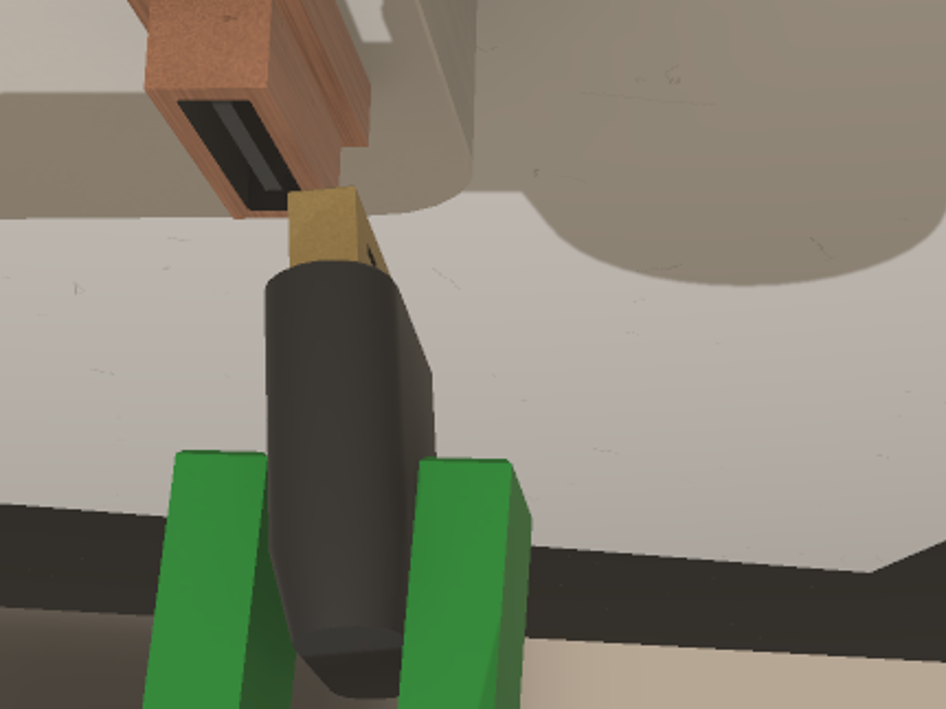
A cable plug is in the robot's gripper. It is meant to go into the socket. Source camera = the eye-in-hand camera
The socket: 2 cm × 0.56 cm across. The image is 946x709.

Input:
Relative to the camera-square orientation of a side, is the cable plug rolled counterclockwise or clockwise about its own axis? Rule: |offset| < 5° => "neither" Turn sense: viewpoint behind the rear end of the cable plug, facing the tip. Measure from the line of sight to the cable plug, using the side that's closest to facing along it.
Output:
Counterclockwise
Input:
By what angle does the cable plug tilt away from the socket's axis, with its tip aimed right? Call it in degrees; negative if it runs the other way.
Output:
-4
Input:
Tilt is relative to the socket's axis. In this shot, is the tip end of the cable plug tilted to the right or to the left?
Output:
It's tilted to the left.
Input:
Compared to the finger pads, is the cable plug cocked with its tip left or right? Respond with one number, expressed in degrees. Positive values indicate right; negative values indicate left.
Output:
-8
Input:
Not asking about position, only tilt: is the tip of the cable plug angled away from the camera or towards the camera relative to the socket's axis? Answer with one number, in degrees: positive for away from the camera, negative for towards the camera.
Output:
8
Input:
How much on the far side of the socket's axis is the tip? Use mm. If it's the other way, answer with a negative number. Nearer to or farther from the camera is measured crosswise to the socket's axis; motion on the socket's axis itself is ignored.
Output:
-6.2
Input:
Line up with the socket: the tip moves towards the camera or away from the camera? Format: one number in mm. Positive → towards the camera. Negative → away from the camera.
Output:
-6.2
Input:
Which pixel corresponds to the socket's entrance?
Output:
(248, 158)
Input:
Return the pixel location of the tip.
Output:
(350, 253)
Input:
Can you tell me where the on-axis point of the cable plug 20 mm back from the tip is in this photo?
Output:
(359, 494)
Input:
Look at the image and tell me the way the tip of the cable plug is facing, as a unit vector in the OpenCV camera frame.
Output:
[-0.11, -0.94, 0.34]
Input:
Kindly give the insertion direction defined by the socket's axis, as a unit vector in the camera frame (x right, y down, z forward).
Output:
[-0.01, -0.97, 0.23]
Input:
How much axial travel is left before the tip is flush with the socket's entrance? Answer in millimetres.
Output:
9.9 mm
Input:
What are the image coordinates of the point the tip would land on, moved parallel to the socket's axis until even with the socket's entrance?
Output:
(355, 135)
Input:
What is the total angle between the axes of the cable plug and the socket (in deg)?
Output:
9
